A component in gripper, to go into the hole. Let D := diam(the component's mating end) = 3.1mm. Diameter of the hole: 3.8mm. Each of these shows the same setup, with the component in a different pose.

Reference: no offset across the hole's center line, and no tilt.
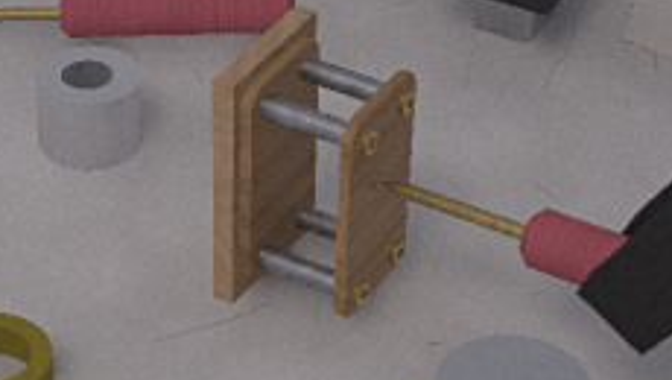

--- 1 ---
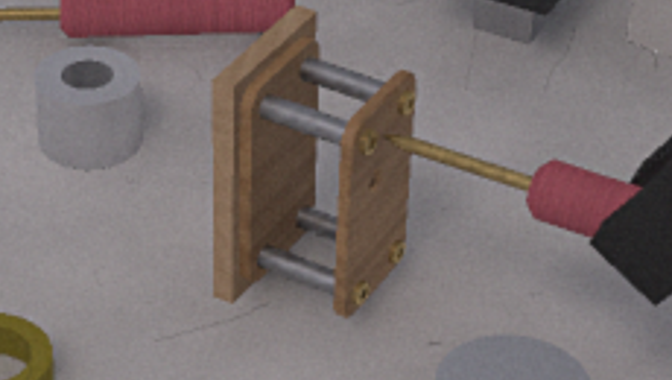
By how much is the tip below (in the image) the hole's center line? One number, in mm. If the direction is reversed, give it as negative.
-8.5

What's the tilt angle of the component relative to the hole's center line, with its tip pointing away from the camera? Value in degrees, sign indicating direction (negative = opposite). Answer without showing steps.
-3.0

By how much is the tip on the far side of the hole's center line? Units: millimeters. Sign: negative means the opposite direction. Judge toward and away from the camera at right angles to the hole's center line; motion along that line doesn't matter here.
-6.5
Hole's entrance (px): (375, 180)

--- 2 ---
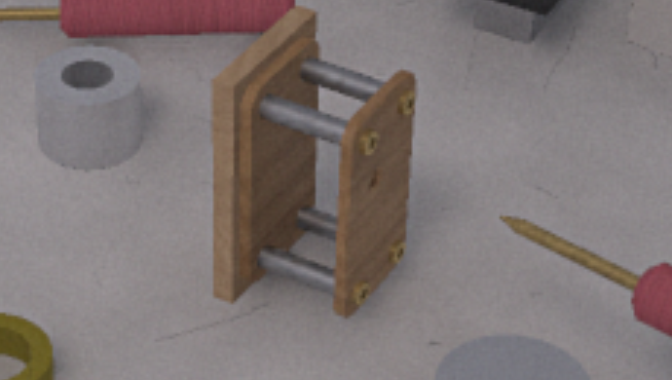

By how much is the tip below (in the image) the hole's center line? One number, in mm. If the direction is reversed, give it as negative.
-1.4

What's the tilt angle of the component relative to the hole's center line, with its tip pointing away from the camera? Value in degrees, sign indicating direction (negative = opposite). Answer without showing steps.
+4.7

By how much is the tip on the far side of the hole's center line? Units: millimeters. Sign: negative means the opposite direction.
-2.9
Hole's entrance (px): (375, 180)

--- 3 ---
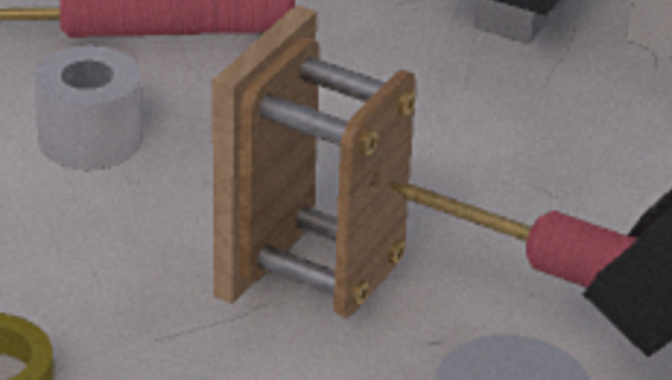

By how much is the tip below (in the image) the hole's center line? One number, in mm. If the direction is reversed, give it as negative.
0.0

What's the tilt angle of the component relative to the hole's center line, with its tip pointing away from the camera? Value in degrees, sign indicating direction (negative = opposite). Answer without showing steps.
-0.1

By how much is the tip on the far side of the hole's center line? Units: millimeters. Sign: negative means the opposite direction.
0.0
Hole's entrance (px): (375, 180)
